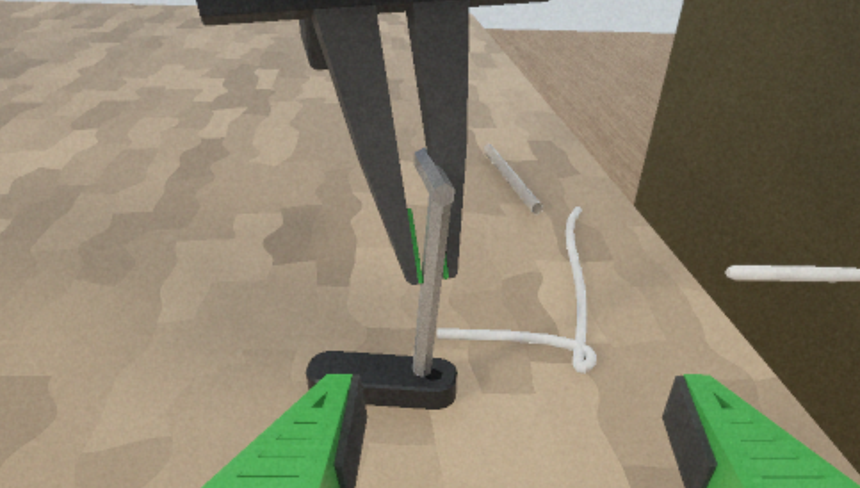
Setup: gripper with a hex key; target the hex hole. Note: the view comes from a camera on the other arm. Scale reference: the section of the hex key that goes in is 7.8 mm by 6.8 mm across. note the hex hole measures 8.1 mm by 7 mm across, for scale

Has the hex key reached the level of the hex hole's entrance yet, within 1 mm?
yes
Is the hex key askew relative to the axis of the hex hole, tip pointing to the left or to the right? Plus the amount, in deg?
left, 5 deg
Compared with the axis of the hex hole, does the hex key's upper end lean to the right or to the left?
right
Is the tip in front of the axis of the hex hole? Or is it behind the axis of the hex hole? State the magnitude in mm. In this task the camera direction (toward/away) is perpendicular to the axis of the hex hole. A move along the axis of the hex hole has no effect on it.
behind, 1.4 mm
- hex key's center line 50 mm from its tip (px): (433, 260)
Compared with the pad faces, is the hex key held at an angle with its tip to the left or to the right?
left
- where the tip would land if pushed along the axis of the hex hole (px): (421, 372)
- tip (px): (421, 371)
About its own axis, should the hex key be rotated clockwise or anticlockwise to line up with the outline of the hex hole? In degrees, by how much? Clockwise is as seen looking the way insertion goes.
Unclear from this view: probably between 33 deg clockwise and 2 deg anticlockwise. I'd look again from closer, or from another side.
